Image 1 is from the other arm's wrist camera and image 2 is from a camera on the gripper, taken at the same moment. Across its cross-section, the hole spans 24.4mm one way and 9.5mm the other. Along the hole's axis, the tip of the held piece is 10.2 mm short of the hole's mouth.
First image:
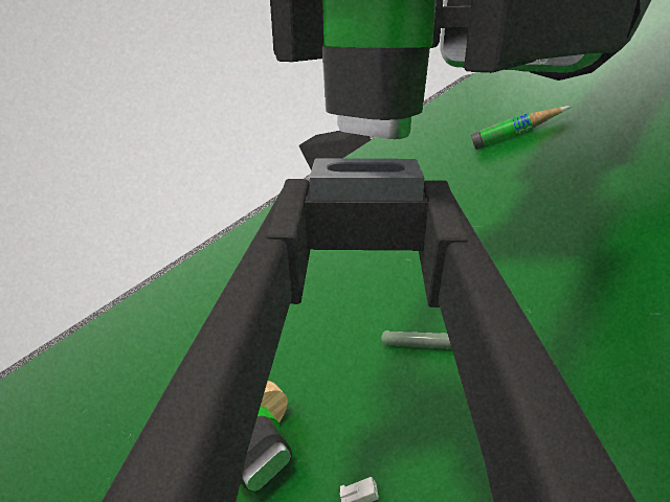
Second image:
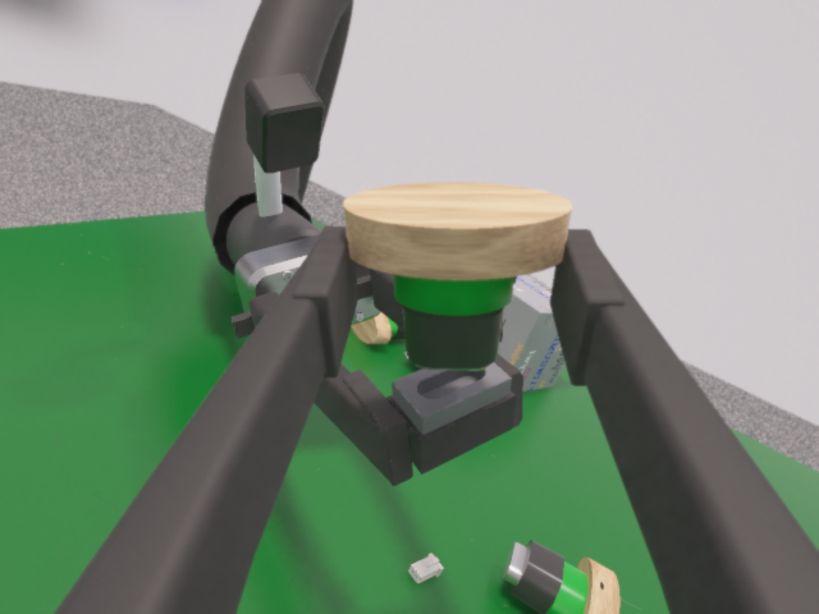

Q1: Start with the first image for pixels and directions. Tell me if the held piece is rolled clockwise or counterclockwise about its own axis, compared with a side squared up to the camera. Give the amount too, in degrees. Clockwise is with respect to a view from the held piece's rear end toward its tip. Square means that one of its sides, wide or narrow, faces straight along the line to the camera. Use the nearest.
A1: clockwise, 32°
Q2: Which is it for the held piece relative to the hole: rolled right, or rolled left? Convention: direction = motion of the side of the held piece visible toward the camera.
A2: left
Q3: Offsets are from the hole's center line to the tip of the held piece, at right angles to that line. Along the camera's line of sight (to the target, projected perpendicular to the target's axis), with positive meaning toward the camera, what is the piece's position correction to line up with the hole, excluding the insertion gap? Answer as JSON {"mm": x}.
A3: {"mm": 2.2}
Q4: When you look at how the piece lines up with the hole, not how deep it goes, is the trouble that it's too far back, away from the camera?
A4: Yes
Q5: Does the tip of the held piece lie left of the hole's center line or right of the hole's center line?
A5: right
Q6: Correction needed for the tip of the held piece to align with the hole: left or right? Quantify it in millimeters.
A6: left, 1.9 mm
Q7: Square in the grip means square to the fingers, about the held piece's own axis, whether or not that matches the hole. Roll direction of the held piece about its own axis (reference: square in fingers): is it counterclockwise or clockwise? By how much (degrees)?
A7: 0°
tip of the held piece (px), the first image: (373, 132)
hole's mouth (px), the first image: (365, 166)
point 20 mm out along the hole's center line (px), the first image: (367, 100)
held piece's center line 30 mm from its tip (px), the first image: (376, 23)
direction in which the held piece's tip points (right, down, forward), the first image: [0.01, 0.88, 0.47]
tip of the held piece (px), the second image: (451, 360)
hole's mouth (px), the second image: (451, 379)
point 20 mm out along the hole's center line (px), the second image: (453, 329)
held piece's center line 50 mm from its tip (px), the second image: (455, 211)
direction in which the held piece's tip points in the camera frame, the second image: [0.02, 0.83, 0.56]
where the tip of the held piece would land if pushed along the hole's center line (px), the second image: (450, 385)
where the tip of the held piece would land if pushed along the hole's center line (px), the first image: (372, 164)
